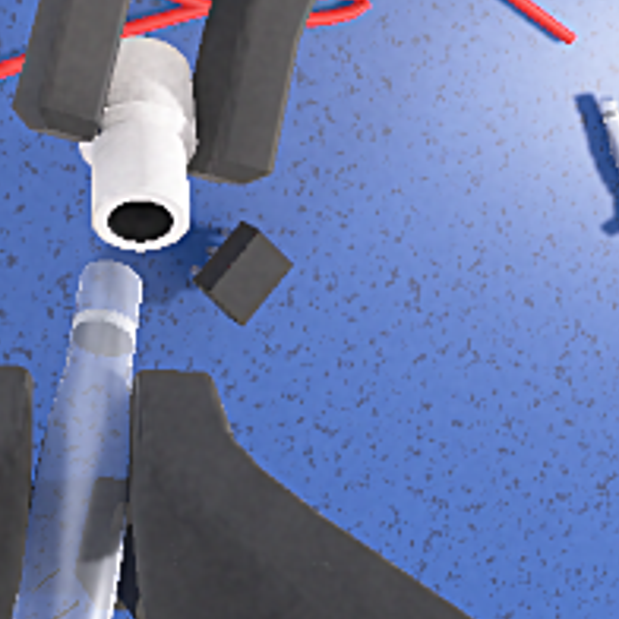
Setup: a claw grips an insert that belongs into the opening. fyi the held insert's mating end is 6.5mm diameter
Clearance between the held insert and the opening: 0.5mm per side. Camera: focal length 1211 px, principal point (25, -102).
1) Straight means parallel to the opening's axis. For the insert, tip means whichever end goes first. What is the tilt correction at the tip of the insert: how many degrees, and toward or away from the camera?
2° away from the camera
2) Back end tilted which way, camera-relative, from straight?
Away from the camera.
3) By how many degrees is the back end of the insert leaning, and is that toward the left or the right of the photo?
8°, toward the left.
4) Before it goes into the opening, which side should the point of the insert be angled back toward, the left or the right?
It should be angled back toward the left.
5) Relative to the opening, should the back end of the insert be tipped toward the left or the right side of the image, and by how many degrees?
Toward the right side, 8 degrees
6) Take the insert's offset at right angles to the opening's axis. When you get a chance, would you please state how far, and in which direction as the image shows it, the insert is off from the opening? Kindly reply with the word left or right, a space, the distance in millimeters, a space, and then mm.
left 3 mm
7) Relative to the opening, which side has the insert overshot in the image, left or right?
Left
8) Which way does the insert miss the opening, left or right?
left
